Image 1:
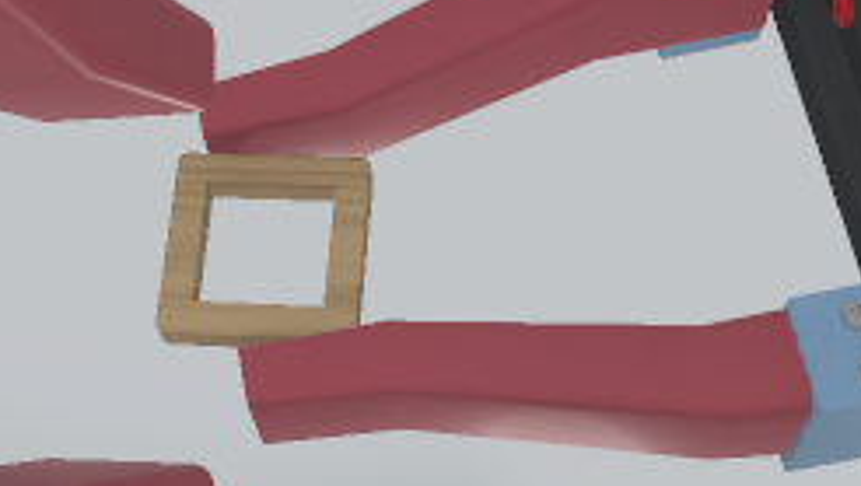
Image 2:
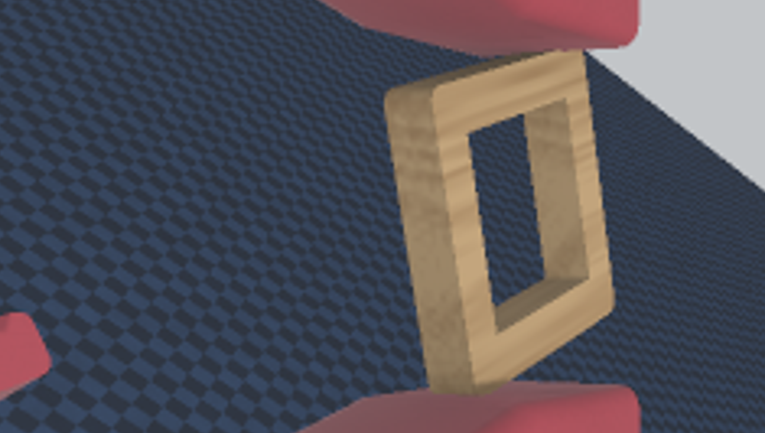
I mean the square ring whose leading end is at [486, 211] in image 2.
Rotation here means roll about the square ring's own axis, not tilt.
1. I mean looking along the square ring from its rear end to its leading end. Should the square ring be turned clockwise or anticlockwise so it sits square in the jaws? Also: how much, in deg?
clockwise, 15 deg
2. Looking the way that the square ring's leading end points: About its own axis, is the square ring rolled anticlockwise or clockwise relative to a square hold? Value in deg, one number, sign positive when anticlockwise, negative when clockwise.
15
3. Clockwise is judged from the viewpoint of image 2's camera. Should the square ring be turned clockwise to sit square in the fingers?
yes
